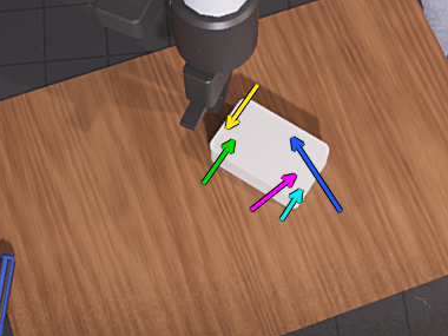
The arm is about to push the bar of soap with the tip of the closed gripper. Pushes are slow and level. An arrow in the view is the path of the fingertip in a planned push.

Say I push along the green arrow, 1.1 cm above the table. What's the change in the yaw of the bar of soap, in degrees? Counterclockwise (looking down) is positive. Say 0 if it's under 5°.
-30
